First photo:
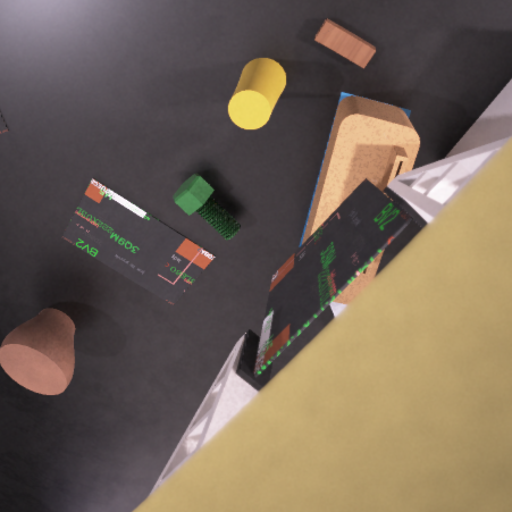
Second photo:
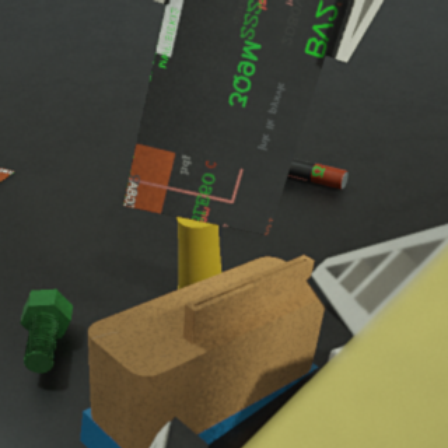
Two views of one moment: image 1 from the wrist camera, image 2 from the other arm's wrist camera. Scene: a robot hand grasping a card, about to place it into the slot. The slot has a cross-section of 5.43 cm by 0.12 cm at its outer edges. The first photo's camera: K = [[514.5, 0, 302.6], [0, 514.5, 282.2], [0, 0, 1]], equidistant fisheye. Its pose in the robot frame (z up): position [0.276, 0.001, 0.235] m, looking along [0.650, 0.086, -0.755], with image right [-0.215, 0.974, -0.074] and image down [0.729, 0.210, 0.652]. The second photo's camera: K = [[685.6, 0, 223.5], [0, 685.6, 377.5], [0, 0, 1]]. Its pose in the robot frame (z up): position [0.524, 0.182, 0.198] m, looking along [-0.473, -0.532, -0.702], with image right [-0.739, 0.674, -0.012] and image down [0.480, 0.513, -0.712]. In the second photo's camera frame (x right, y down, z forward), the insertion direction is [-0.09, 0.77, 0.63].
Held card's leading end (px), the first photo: [319, 228]

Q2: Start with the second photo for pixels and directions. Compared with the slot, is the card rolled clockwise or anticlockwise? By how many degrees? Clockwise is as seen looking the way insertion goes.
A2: 29.5° clockwise
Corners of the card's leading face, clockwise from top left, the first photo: [363, 180], [364, 182], [276, 274], [274, 273]
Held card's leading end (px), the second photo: [198, 221]
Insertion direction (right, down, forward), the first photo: [0.04, -0.54, 0.84]
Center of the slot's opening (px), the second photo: [253, 281]

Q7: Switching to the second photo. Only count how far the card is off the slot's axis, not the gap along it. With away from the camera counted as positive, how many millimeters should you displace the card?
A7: -15.2 mm

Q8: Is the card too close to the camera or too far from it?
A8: Too far
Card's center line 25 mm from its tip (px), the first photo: [321, 242]
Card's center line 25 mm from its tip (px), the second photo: [217, 149]

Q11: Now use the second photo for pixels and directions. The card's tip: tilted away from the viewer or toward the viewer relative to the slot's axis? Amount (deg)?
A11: 12.0° toward

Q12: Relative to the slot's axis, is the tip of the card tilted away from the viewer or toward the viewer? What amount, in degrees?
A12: 12.0° toward
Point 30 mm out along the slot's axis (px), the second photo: [265, 199]
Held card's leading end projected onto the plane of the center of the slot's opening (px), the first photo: [319, 214]
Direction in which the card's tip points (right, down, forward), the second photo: [-0.27, 0.85, 0.44]
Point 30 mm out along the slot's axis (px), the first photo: [389, 255]
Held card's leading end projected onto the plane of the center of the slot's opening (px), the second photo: [195, 253]

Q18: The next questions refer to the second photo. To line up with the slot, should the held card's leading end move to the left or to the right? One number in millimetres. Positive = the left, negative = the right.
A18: -21.4

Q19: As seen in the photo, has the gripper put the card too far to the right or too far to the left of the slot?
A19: It has put it too far to the left.
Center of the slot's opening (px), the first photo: [382, 220]

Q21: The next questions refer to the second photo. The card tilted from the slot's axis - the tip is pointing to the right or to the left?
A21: Left

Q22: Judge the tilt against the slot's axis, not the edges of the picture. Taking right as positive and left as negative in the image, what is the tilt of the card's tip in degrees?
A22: -10.0°

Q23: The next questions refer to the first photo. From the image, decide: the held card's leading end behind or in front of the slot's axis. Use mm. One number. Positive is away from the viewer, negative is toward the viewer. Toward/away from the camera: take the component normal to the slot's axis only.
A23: -5.0

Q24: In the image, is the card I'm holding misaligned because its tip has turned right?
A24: No

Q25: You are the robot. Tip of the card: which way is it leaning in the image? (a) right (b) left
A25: b
